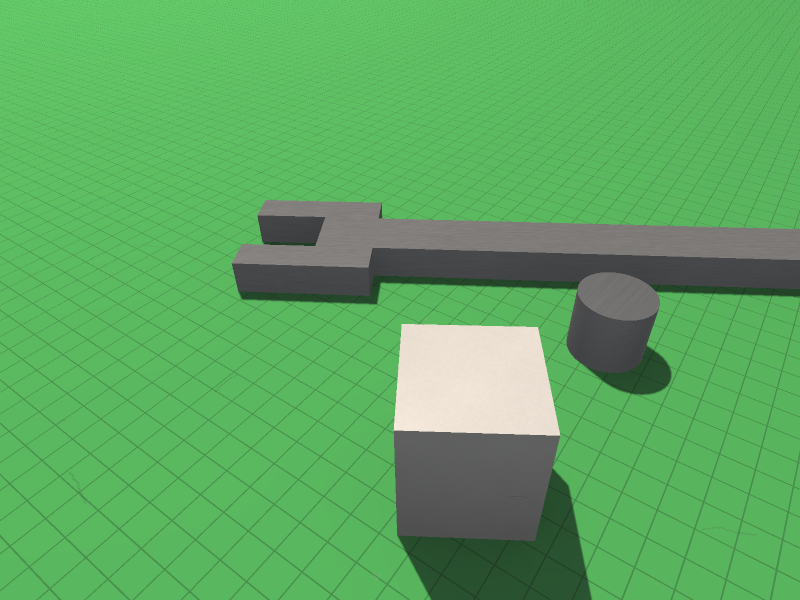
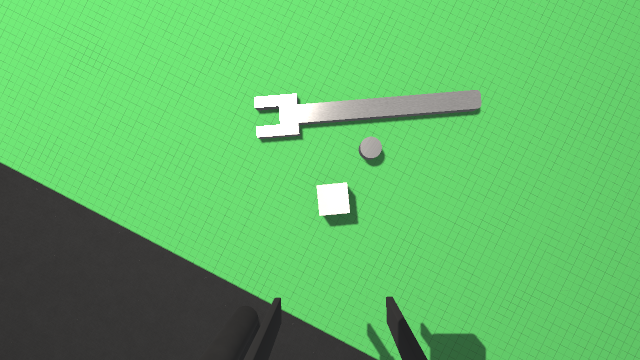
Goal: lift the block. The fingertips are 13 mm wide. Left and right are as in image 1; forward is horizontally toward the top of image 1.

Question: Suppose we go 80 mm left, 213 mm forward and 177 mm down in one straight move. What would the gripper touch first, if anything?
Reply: Nothing
